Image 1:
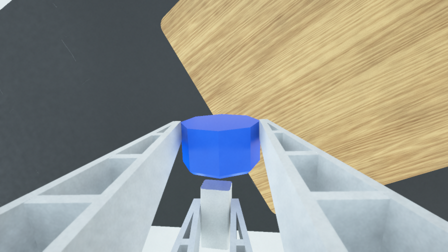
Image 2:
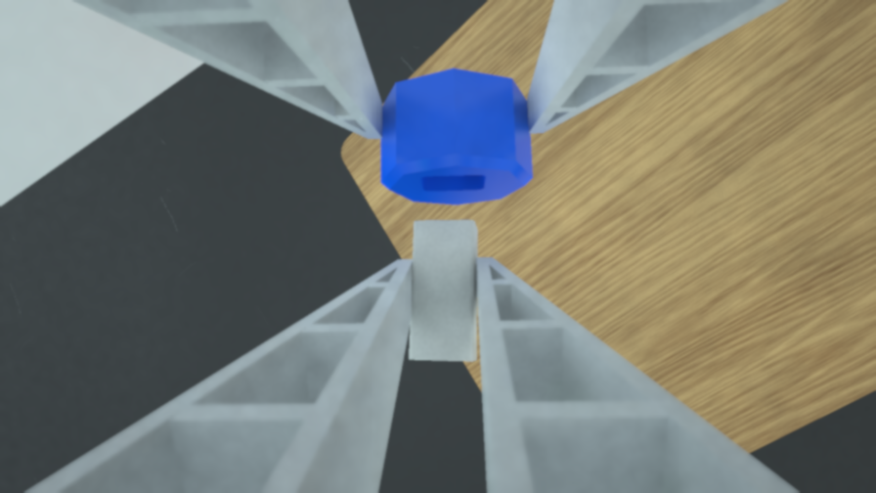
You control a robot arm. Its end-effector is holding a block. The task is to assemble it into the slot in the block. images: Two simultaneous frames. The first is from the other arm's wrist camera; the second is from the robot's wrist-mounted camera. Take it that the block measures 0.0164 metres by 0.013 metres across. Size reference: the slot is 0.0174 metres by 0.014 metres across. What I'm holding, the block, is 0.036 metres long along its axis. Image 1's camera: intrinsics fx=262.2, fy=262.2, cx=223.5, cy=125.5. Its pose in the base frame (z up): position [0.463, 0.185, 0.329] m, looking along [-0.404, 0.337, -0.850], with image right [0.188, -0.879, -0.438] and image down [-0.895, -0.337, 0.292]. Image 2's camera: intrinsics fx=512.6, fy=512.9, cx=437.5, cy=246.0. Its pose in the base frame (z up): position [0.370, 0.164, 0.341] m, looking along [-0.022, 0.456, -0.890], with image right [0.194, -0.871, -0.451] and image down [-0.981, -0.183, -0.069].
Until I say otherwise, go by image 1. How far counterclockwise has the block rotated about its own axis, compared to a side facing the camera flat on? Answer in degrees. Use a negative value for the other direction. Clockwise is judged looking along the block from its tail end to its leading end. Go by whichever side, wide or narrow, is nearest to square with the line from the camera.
9

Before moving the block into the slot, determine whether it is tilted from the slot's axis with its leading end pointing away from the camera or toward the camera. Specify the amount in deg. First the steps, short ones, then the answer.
Leading end at (216, 184)
30 mm back along its center line: (216, 232)
If it were straight, that would be at (218, 231)
The difference has a component of 0.7 px toward the camera
At about 1.05 px/mm, that's 0.7 / 1.05 = 0.7 mm
Its tail end leans asin(0.7 / 30) = 1° that way, so its leading end points away from the camera
Answer: away, 1°

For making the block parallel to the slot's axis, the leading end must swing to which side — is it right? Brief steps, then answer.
Leading end at (216, 184)
30 mm back along its center line: (216, 232)
If it were straight, that would be at (218, 231)
The difference has a component of 2.3 px left
At about 1.7 px/mm, that's 2.3 / 1.7 = 1.4 mm
Its tail end leans asin(1.4 / 30) = 3° that way, so its leading end points right
Answer: no

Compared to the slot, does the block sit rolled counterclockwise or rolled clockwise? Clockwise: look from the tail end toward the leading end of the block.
counterclockwise

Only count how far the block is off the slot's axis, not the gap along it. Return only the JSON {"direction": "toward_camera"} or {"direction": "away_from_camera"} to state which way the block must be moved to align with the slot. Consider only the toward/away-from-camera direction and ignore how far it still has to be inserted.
{"direction": "toward_camera"}

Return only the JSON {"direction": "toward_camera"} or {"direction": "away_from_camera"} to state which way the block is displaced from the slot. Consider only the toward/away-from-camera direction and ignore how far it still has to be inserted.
{"direction": "away_from_camera"}

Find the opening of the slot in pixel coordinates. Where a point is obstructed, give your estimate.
(219, 167)

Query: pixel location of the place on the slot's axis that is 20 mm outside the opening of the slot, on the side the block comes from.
(220, 200)

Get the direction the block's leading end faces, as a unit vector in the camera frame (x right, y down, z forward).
[0.02, -0.98, -0.20]

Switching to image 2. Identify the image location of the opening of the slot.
(453, 183)

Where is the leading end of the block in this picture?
(446, 225)

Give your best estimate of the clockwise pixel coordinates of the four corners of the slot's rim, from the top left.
(419, 176), (486, 174), (483, 189), (423, 191)

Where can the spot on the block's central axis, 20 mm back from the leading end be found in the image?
(444, 298)

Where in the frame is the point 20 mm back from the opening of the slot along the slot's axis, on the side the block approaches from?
(455, 255)

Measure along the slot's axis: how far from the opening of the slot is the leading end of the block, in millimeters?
11.4 mm

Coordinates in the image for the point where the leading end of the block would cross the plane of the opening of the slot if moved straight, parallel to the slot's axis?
(445, 185)

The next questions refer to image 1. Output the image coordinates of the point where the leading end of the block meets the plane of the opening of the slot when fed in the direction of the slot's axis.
(215, 165)

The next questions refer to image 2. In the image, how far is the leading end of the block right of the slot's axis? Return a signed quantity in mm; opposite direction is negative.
-2.1

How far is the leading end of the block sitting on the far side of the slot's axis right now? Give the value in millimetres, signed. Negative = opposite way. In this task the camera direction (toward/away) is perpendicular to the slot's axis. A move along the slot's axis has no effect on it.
2.0

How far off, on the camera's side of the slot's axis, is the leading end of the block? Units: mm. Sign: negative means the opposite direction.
-2.0
